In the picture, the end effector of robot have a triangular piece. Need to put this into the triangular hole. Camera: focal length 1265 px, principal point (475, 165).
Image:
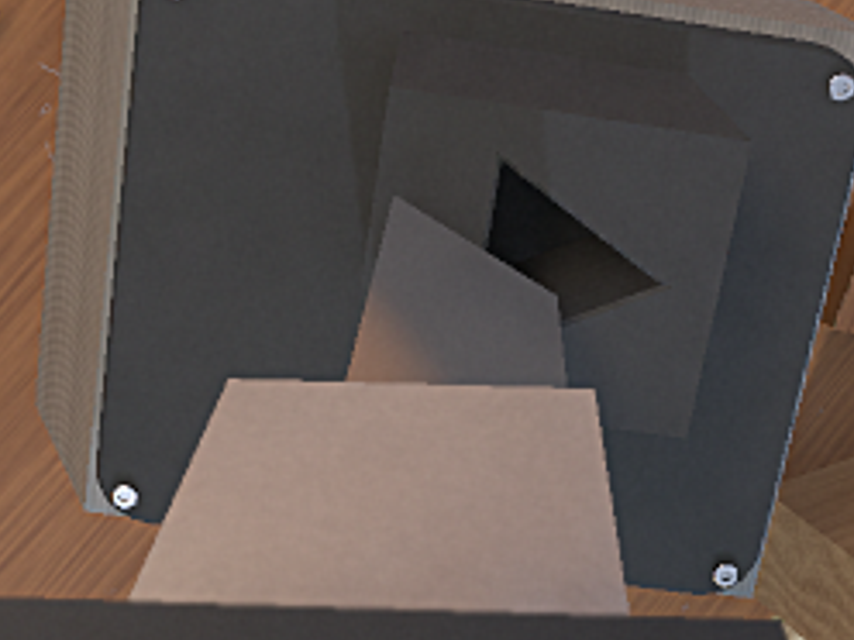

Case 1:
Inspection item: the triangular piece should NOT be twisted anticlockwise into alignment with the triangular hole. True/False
True
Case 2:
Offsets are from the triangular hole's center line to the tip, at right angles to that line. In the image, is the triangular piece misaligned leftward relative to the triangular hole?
Yes
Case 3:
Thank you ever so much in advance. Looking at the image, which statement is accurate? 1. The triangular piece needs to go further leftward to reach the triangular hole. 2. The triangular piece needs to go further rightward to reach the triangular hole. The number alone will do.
2
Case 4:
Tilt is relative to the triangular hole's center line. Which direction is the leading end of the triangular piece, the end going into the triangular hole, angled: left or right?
right
